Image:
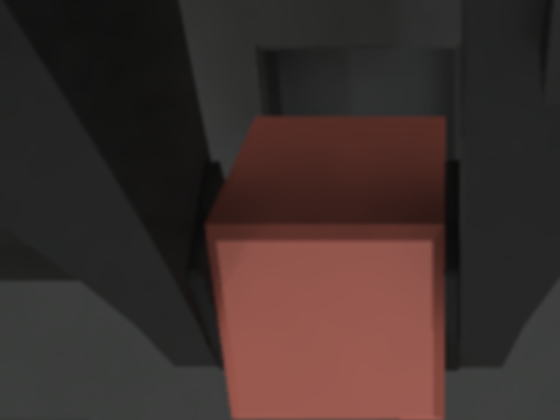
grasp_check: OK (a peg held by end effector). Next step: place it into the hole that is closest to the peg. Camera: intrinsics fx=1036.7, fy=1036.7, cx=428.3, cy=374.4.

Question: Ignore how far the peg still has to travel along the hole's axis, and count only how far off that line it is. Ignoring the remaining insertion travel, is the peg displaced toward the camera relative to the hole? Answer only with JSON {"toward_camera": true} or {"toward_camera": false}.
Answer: {"toward_camera": false}

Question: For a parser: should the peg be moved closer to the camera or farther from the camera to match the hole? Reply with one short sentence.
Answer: It should be moved closer to the camera.
